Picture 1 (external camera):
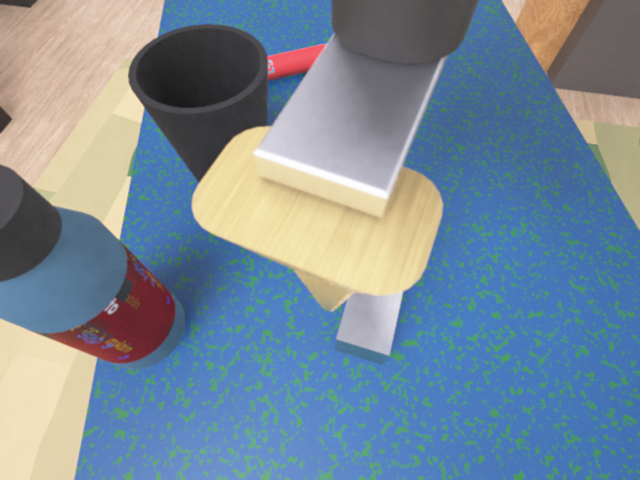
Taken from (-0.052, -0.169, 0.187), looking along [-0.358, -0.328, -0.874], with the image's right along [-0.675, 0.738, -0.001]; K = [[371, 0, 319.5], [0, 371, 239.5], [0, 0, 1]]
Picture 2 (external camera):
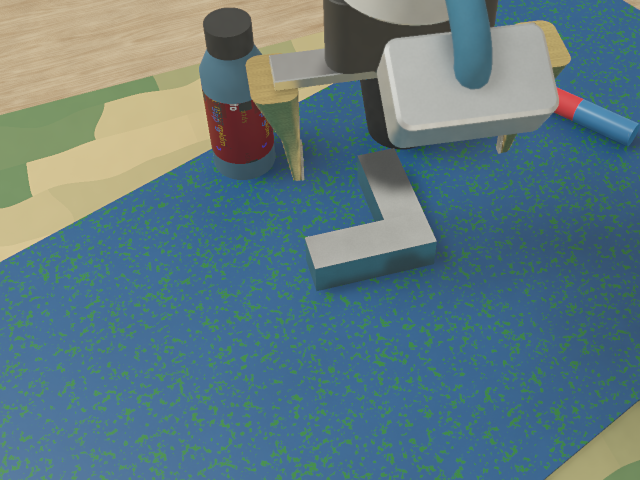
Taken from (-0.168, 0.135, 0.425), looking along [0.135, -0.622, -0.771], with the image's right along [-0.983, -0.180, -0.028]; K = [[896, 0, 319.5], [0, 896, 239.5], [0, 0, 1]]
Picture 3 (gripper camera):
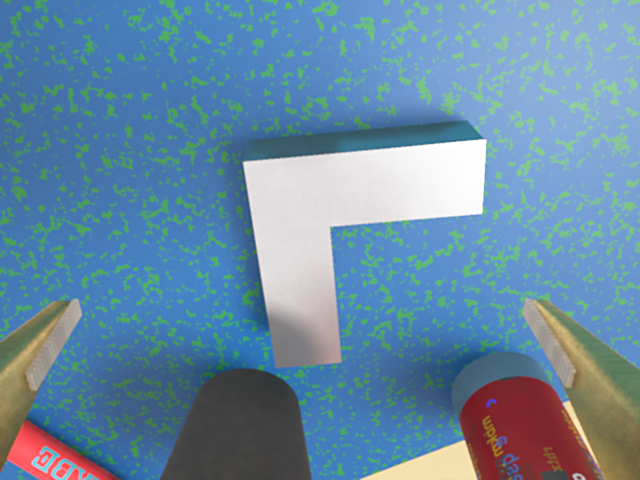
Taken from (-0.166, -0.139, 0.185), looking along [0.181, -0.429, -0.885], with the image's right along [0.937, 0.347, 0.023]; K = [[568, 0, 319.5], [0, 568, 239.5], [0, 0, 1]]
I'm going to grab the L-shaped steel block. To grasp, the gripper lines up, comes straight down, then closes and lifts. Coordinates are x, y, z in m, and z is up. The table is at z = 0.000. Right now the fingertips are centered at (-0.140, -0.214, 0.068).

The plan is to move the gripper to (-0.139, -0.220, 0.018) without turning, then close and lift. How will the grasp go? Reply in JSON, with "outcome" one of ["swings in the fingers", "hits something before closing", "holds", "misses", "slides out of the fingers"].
{"outcome": "holds"}
